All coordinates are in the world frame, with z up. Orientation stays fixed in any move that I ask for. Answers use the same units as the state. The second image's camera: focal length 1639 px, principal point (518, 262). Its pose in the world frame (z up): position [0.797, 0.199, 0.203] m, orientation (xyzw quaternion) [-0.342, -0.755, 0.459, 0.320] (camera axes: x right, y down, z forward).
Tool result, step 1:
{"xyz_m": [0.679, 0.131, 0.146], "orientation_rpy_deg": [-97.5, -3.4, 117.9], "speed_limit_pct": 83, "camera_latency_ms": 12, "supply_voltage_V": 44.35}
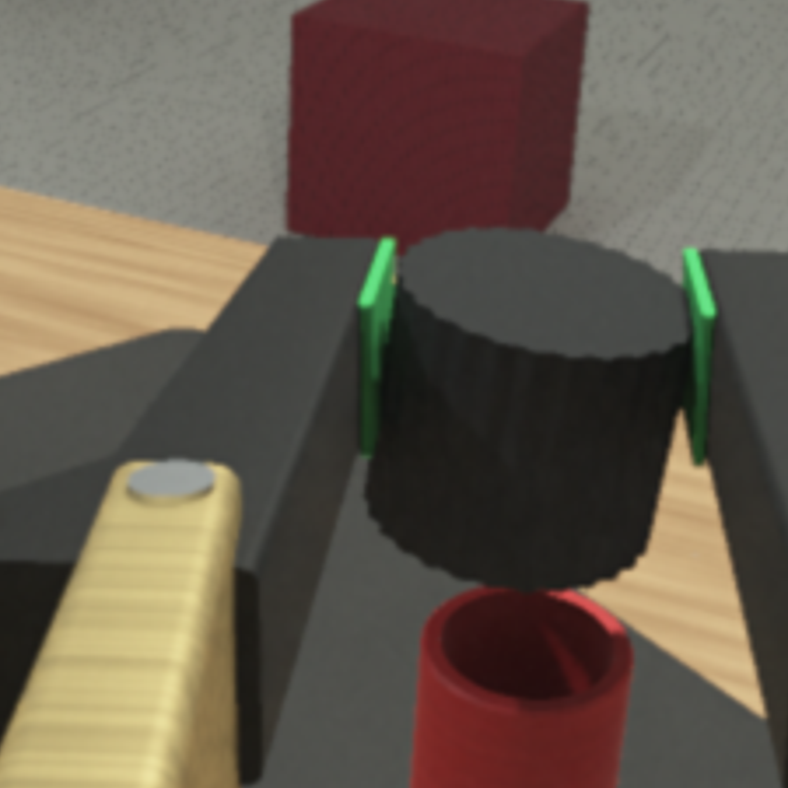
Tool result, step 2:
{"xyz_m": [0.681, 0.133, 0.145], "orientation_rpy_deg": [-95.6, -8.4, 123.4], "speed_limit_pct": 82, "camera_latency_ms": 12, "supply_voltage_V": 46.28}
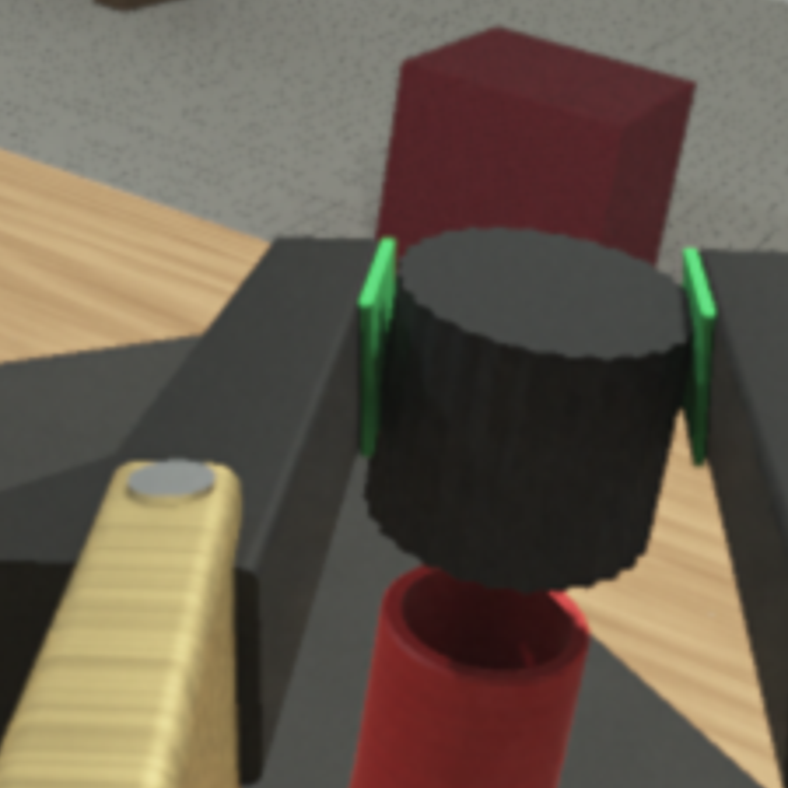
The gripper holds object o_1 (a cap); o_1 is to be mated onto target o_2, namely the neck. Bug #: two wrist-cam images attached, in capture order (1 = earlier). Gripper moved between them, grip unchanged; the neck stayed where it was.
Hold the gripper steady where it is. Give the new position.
[0.681, 0.133, 0.145]

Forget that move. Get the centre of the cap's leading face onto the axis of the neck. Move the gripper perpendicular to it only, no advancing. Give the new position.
[0.681, 0.133, 0.145]
